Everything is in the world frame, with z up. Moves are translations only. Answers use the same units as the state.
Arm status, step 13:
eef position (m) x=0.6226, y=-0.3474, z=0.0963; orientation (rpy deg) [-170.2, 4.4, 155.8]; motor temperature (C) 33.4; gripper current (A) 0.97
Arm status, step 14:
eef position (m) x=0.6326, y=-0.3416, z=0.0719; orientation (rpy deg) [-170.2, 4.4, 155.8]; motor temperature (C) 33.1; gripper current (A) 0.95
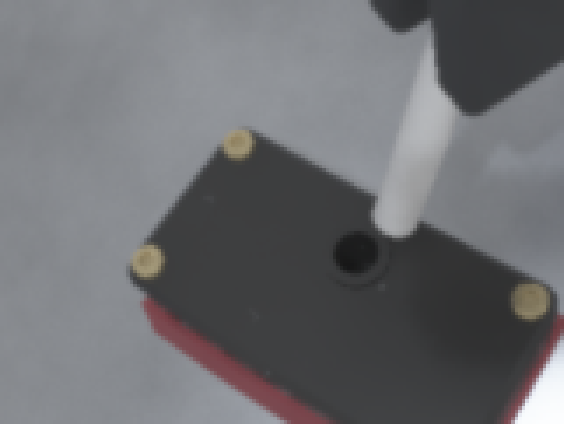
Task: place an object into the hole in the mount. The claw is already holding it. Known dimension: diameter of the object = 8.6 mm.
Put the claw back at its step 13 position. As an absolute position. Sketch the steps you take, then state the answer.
Now at x=0.6326, y=-0.3416, z=0.0719
Move by x=-0.0100, y=-0.0058, z=0.0244
x: 0.6326 - 0.0100 = 0.6226
y: -0.3416 - 0.0058 = -0.3474
z: 0.0719 + 0.0244 = 0.0963
Answer: x=0.6226, y=-0.3474, z=0.0963
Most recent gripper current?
0.95 A
